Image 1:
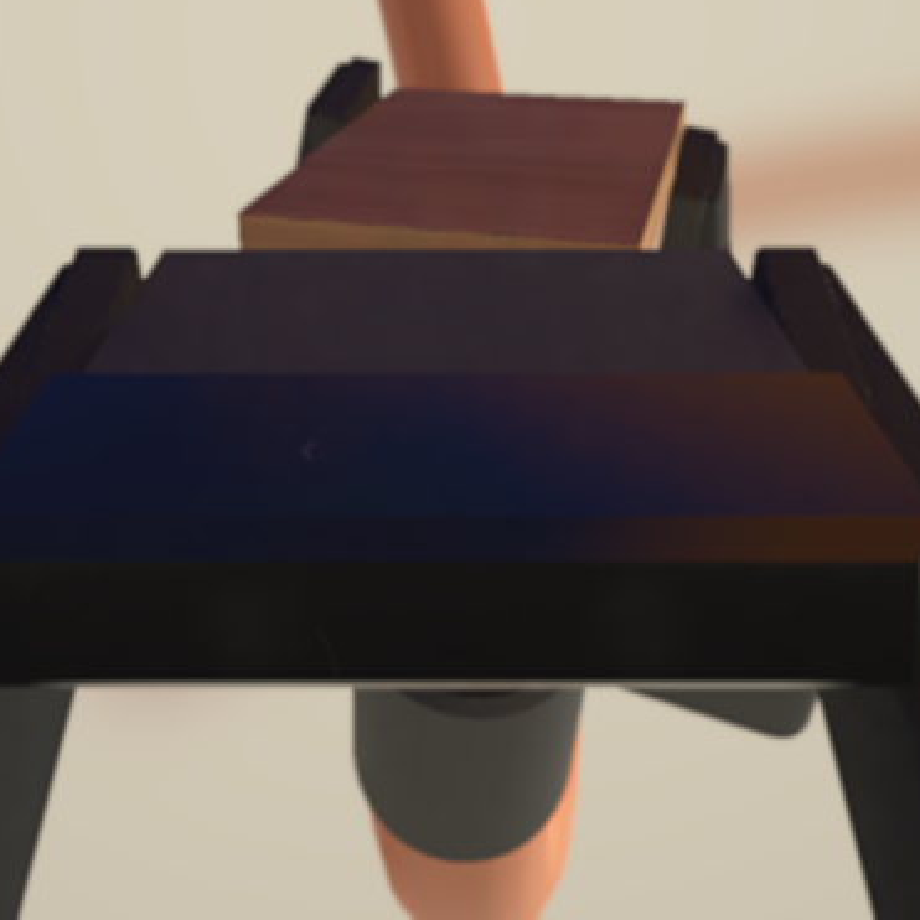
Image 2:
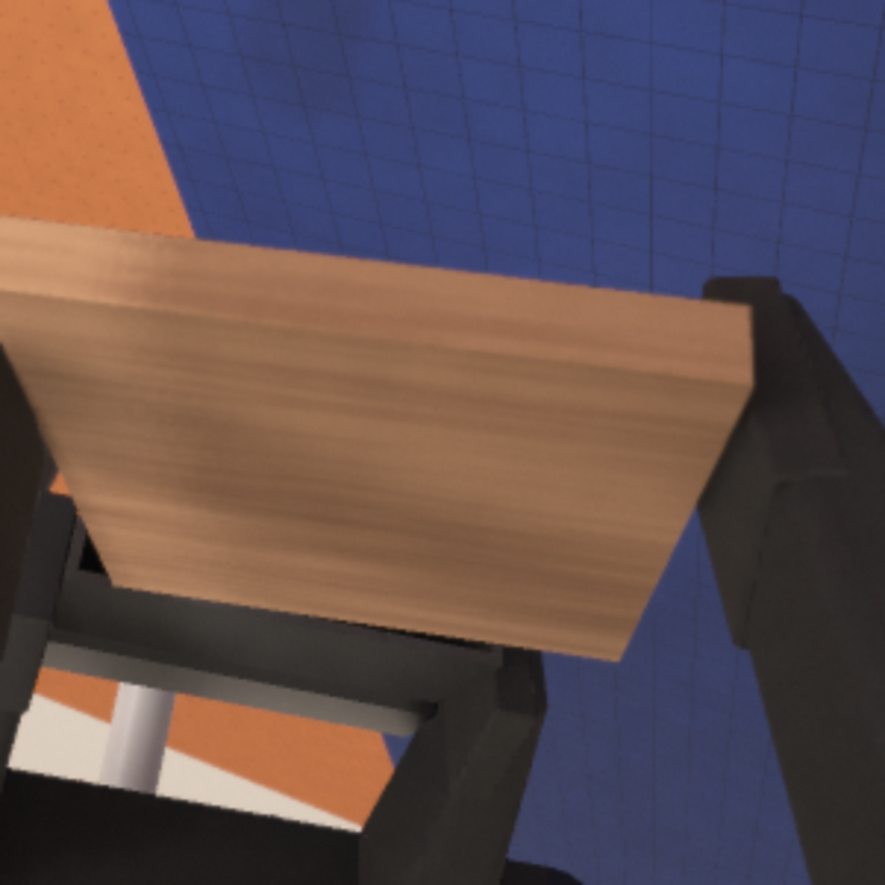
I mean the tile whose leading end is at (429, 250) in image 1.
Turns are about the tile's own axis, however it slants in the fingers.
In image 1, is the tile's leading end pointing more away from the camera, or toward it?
Toward

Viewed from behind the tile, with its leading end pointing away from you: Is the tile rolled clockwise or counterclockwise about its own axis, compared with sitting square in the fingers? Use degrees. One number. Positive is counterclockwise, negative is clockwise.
-9

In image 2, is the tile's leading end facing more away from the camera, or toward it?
Away
